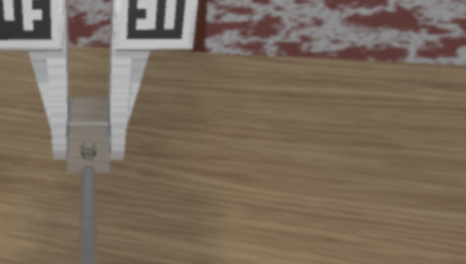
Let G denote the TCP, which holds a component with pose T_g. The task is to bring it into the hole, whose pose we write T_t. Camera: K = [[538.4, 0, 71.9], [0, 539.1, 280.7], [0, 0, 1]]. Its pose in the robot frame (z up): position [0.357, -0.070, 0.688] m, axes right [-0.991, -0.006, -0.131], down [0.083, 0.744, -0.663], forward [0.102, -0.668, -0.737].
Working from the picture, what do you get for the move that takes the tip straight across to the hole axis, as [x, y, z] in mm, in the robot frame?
[0.0, 0.0, 0.0]

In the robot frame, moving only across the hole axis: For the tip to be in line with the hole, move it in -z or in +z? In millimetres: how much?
0 mm

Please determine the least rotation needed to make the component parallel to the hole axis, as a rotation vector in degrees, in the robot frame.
[0, 0, 0]

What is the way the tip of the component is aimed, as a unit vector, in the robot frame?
[0.00, -0.99, -0.15]

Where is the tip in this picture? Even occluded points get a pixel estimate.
(88, 170)

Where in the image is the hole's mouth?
(88, 153)

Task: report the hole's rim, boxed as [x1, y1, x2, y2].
[80, 147, 96, 160]

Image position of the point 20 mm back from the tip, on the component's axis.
(88, 219)

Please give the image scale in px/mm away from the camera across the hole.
4.0

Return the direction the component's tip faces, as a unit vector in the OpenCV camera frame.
[0.03, -0.63, 0.77]

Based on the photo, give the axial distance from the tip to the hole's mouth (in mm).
8

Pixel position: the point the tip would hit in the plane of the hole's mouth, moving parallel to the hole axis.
(88, 153)
